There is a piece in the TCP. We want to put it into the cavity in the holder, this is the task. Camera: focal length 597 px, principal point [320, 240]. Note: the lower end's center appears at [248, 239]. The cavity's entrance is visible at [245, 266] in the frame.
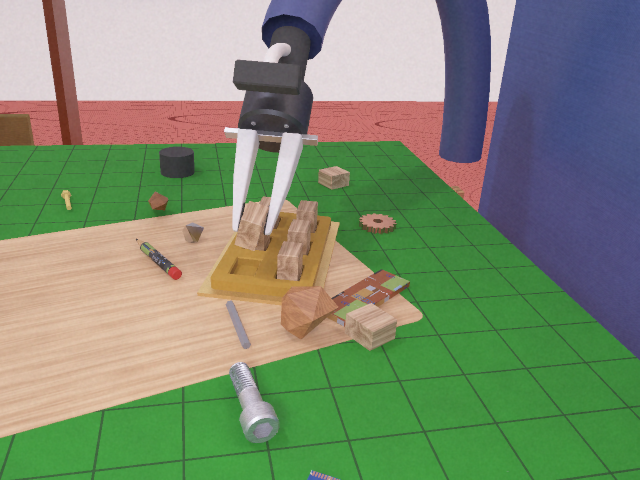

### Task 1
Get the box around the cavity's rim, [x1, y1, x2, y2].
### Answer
[229, 256, 261, 275]

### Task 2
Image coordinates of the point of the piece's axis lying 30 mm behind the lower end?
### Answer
[254, 216]

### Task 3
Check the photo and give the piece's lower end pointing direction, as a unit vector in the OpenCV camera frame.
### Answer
[-0.27, 0.73, 0.63]

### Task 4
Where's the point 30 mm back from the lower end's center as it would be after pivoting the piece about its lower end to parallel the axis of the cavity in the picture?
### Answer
[248, 210]

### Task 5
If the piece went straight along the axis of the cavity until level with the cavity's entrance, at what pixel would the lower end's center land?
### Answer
[248, 268]

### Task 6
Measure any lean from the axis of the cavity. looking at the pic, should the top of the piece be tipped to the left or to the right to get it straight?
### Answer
left

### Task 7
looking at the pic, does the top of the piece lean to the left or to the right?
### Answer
right

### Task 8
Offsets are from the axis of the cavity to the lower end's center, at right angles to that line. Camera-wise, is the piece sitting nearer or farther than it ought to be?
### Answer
nearer

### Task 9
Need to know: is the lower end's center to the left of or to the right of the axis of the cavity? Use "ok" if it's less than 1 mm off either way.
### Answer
right

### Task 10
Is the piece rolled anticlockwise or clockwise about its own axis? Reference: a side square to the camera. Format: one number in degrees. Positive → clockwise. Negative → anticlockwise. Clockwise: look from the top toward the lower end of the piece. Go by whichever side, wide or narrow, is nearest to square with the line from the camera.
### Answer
5.0

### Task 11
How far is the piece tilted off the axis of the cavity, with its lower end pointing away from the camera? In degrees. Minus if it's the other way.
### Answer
16.0

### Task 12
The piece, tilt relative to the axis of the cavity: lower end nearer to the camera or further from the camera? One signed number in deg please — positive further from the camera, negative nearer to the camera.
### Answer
16.0
